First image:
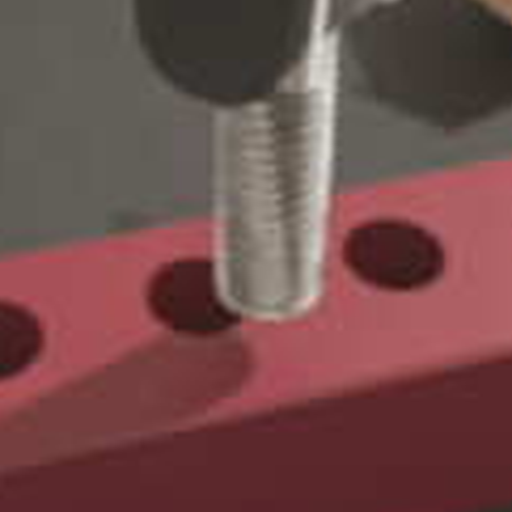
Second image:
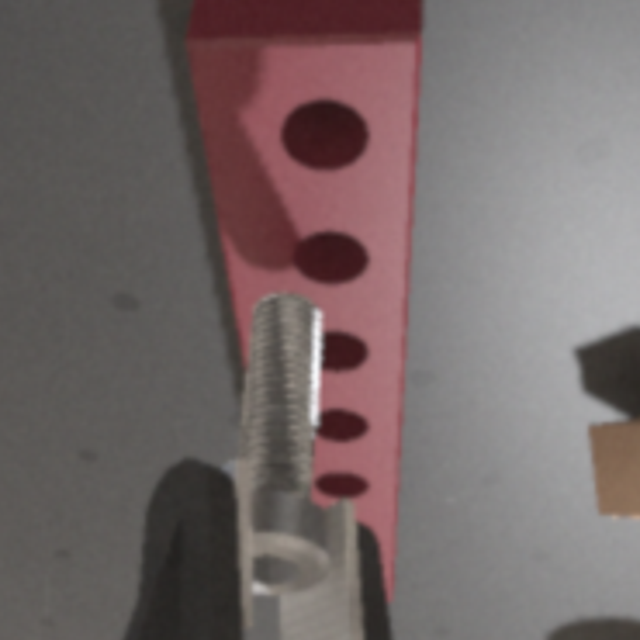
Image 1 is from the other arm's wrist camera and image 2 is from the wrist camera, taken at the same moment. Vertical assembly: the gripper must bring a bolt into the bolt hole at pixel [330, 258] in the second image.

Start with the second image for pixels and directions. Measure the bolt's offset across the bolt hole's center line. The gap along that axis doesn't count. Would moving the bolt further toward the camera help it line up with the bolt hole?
Yes
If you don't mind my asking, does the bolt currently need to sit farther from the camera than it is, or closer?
closer
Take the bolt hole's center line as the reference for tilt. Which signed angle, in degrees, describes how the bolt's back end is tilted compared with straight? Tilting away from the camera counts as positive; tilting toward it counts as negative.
-2°
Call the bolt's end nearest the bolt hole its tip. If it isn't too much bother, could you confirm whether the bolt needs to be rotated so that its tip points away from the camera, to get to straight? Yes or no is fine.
No
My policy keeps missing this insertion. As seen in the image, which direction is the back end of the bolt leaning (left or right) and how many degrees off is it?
Right, 2 degrees
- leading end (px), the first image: (268, 285)
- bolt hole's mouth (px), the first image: (197, 295)
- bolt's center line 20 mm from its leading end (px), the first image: (275, 119)
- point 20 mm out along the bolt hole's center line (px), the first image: (206, 141)
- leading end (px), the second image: (286, 313)
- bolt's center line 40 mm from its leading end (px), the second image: (268, 562)
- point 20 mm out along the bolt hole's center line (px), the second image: (320, 374)
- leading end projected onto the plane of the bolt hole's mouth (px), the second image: (290, 281)
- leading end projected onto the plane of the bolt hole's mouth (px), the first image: (263, 328)
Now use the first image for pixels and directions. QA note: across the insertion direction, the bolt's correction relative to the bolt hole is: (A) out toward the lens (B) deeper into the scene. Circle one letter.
B
